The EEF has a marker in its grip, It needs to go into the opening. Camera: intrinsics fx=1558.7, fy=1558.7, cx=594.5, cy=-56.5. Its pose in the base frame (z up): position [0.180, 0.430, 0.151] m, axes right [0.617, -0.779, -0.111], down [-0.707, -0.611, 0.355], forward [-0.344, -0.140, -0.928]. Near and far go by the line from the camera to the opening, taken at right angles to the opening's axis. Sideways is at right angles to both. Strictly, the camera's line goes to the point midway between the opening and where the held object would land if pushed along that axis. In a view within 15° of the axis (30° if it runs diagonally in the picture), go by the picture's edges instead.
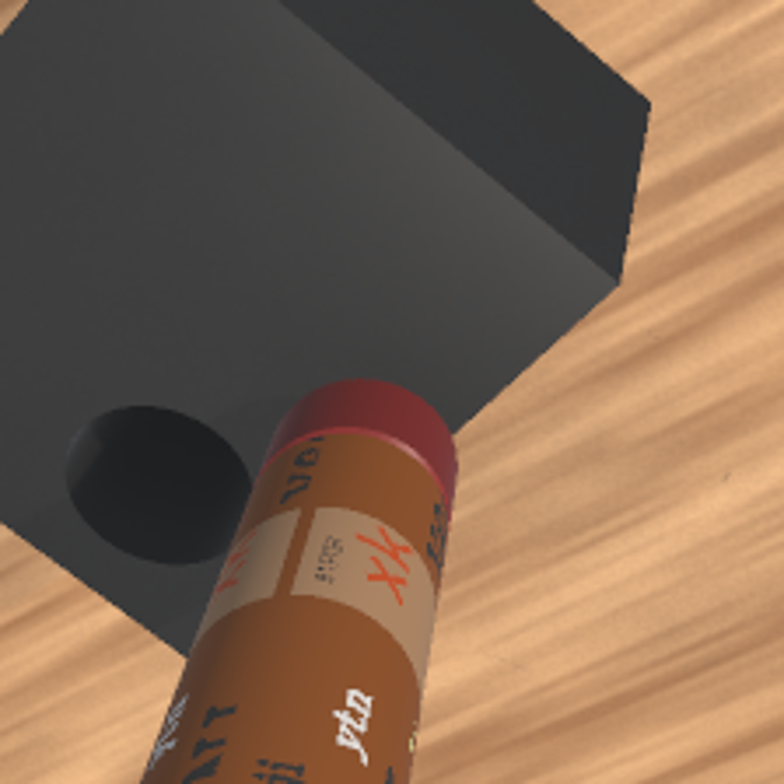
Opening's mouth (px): [159, 487]
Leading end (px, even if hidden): [365, 459]
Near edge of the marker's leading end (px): [397, 390]
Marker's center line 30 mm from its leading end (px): [303, 688]
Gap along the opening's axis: 5 mm
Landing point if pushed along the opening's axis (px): [379, 422]
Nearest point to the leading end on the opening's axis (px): [138, 524]
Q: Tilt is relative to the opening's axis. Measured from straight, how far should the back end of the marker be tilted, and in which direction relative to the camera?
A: 10°, away from the camera
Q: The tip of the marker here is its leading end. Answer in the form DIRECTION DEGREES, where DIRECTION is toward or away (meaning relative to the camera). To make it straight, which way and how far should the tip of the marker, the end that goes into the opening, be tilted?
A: toward 10
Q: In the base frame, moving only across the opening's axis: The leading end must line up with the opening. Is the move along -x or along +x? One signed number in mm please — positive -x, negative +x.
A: 21
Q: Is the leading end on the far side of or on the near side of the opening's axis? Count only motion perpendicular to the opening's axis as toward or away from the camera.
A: Near side
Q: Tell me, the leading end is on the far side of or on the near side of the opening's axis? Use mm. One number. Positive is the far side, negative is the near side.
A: -18
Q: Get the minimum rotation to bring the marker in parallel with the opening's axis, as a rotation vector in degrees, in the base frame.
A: [0, -11, 0]
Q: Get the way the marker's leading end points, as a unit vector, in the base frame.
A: [-0.18, -0.01, -0.98]
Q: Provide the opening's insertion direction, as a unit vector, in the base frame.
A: [0.00, 0.00, -1.00]
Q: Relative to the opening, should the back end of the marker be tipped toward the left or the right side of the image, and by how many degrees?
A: Toward the left side, 2 degrees
